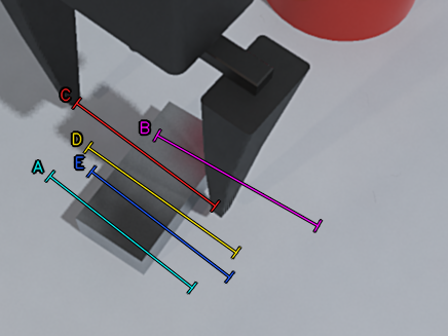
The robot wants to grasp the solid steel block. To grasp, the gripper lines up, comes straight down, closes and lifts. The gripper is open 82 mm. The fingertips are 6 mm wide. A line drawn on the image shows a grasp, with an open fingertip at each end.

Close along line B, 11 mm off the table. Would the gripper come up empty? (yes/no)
yes
